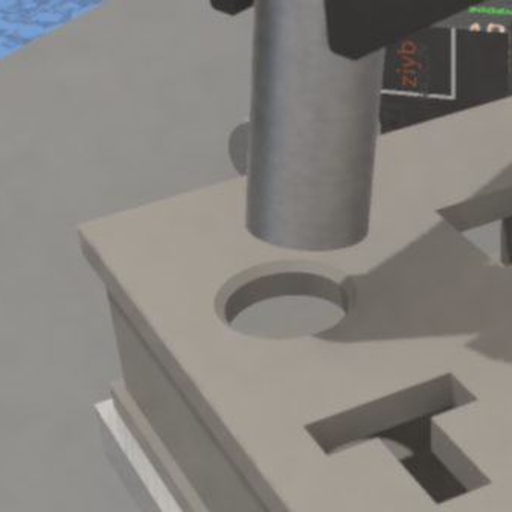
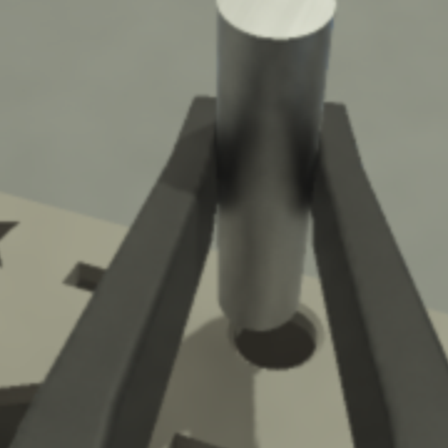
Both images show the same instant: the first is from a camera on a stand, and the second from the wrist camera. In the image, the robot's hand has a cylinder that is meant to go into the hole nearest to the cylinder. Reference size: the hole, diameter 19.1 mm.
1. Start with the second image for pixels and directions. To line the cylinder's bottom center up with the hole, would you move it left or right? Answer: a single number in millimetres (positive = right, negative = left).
4
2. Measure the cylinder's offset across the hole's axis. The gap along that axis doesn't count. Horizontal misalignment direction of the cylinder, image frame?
left
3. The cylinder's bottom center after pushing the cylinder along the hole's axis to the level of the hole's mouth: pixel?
(256, 336)
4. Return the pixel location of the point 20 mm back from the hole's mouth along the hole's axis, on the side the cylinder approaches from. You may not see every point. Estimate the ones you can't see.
(280, 267)
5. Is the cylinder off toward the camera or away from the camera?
toward the camera
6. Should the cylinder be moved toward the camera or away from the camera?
away from the camera
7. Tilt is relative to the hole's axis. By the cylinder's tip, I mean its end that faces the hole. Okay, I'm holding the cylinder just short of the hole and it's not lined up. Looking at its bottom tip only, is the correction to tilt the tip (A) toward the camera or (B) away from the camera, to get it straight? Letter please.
A
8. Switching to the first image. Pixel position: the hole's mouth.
(285, 297)
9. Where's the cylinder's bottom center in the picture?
(306, 226)
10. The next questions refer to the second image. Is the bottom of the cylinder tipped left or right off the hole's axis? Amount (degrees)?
0°
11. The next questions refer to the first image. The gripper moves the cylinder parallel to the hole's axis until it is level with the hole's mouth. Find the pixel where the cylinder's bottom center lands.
(313, 303)
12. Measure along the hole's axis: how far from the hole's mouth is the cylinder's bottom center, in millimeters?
13 mm
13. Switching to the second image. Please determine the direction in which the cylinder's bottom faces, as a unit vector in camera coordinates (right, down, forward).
[-0.05, 0.70, 0.71]
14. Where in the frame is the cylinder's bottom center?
(258, 294)
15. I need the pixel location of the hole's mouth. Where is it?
(276, 332)
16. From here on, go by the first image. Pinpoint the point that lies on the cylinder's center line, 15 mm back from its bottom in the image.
(313, 125)
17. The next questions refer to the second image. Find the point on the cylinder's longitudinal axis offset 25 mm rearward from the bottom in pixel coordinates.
(263, 222)
